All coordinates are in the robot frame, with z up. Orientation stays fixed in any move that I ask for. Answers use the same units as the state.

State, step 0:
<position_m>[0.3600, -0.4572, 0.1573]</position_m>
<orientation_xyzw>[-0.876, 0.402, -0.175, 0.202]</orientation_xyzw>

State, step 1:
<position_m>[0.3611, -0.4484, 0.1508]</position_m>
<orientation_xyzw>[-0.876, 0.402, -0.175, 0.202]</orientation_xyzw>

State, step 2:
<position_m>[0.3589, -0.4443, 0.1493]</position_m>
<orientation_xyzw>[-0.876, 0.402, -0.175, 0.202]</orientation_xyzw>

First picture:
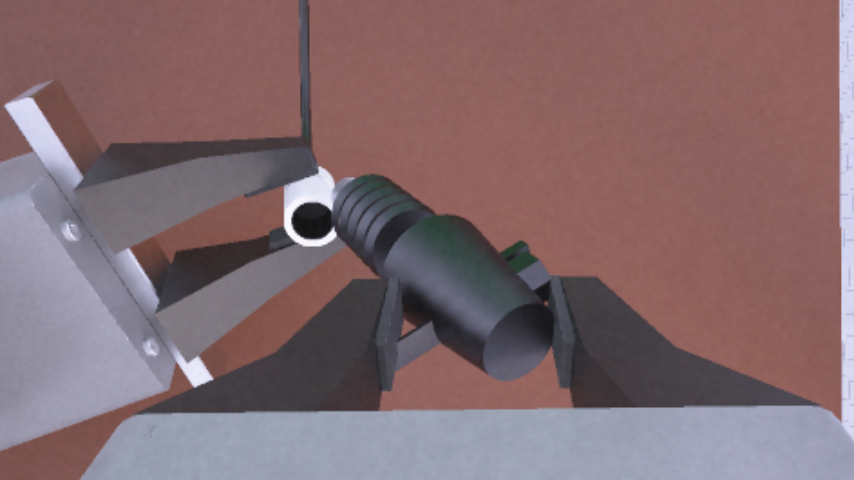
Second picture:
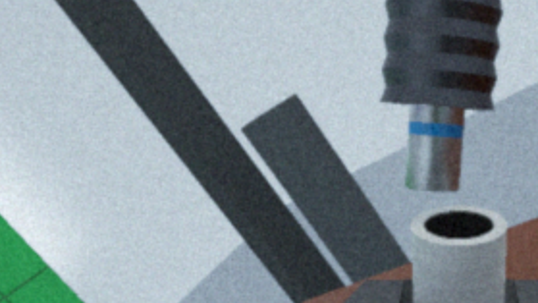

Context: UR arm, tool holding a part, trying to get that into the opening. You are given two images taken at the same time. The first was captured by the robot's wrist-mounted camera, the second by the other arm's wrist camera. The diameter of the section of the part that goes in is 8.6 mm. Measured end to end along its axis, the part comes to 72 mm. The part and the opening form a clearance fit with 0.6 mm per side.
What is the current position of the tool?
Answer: [0.3589, -0.4443, 0.1493]
